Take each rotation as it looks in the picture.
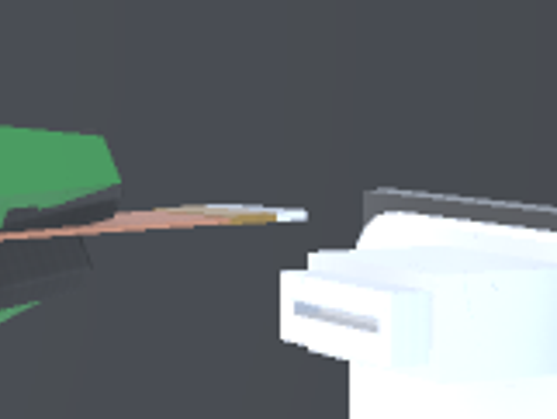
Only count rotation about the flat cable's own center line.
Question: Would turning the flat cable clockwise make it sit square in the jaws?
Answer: No
